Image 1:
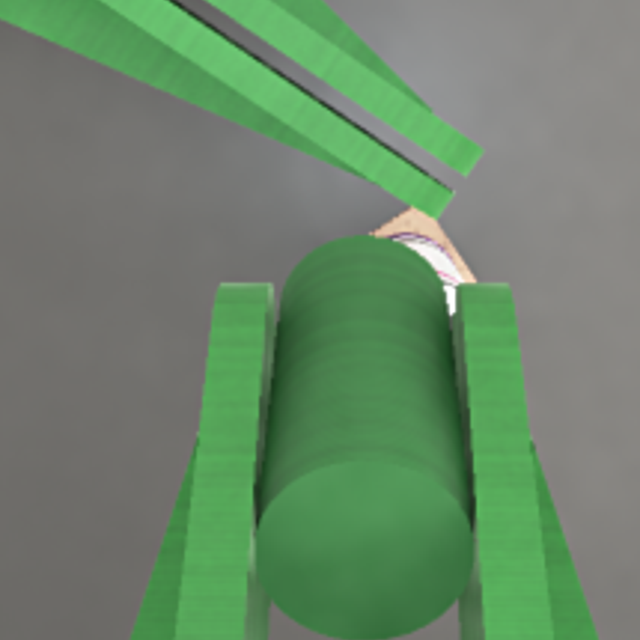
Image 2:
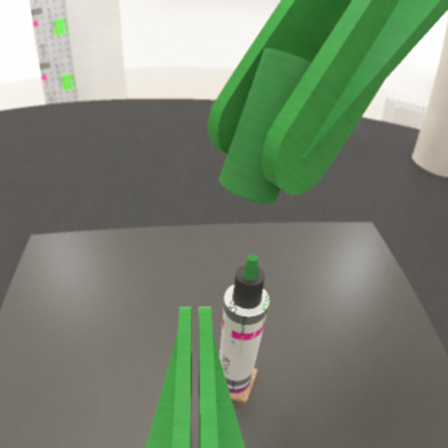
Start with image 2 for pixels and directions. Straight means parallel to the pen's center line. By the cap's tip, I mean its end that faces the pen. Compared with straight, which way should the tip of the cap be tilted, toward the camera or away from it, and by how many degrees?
Away from the camera, 15°
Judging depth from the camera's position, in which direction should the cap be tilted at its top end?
Toward the camera's position
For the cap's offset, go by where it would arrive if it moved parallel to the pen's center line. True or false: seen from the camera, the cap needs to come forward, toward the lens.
False
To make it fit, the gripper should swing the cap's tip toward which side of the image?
Right
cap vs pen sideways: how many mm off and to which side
3.7 mm, left
